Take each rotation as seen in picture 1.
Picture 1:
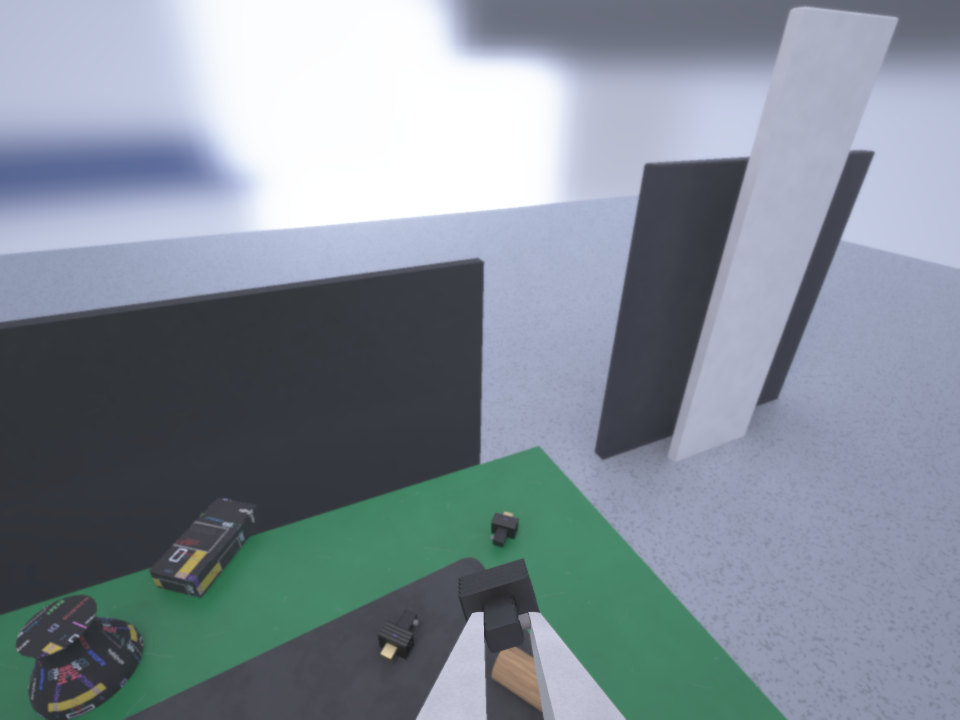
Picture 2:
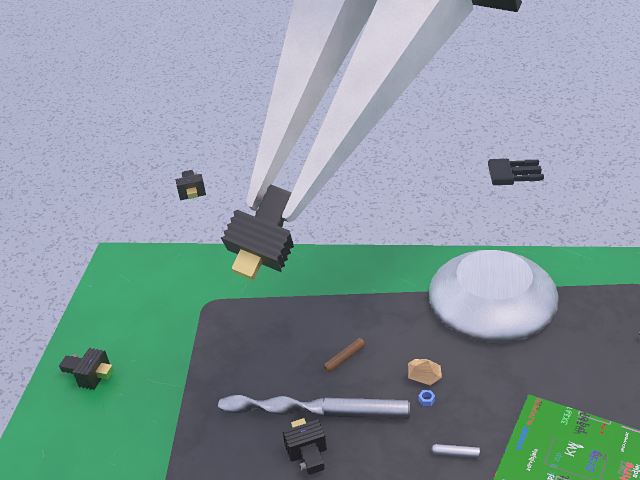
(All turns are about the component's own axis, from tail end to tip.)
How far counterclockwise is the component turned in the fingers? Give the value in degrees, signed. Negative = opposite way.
16

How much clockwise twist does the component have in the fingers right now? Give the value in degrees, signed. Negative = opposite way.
-16
